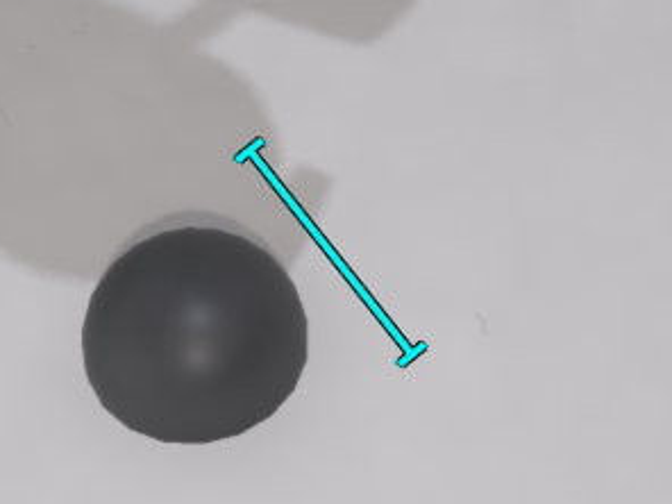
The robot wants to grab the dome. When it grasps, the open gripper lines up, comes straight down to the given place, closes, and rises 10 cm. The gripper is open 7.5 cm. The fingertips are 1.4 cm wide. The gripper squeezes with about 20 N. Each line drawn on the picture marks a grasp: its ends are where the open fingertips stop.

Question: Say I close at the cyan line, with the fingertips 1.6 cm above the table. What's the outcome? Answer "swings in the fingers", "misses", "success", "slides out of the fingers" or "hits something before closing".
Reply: misses
